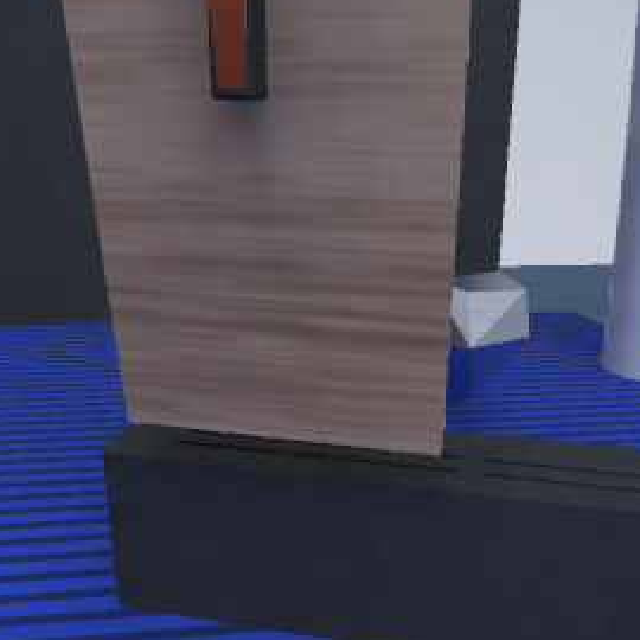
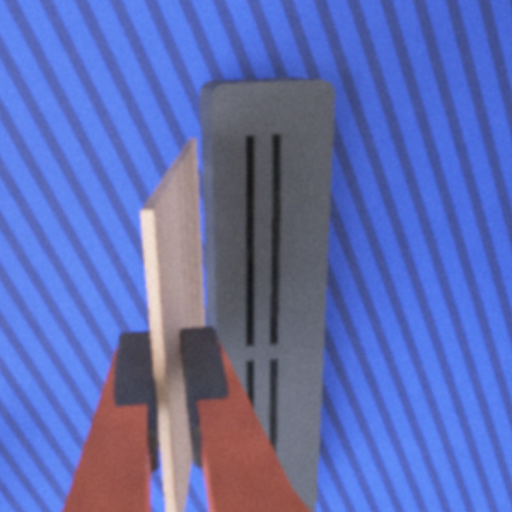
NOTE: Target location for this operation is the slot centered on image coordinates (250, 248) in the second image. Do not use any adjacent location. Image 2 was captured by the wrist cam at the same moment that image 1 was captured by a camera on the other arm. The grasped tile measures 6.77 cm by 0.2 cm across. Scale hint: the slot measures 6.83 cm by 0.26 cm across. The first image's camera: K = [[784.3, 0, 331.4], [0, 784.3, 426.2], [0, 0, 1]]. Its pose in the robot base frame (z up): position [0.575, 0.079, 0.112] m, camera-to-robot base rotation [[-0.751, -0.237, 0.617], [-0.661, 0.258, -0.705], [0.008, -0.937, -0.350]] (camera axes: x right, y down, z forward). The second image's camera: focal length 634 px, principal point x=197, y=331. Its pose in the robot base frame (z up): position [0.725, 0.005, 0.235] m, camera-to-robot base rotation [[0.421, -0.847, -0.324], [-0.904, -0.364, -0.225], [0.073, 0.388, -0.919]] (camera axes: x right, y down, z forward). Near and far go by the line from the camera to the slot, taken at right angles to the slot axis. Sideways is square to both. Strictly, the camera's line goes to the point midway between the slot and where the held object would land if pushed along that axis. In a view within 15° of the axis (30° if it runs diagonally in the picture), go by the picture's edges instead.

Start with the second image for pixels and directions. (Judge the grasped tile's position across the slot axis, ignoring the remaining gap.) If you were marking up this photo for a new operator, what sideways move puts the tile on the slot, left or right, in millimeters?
Right, 15.5 mm
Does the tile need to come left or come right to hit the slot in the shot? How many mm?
Right, 15.5 mm
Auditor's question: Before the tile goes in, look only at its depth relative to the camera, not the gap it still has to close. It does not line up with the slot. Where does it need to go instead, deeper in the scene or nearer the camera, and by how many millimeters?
Deeper in the scene, 7.6 mm
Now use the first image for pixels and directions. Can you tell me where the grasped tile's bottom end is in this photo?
x=279, y=436
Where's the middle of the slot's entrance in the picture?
x=309, y=454
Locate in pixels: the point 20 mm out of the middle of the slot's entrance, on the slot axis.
x=309, y=372
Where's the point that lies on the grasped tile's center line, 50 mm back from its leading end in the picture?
x=266, y=192
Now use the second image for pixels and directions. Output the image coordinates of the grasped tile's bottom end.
x=198, y=255
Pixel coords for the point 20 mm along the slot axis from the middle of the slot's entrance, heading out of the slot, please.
x=260, y=266
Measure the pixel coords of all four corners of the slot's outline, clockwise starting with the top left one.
x=245, y=137, x=254, y=136, x=254, y=344, x=247, y=345
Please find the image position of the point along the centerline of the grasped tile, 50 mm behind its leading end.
x=182, y=320
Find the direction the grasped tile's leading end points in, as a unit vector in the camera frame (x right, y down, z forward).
[0.08, -0.41, 0.91]
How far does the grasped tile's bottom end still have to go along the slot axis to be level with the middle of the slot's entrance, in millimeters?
10.7 mm
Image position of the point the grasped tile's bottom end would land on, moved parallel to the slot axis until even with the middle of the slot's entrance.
x=196, y=245
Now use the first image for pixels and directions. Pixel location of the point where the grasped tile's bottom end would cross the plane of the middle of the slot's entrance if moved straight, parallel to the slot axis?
x=280, y=483
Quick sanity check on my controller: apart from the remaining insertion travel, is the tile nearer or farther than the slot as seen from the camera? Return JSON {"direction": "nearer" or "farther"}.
{"direction": "nearer"}
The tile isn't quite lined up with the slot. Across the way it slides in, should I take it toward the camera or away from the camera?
away
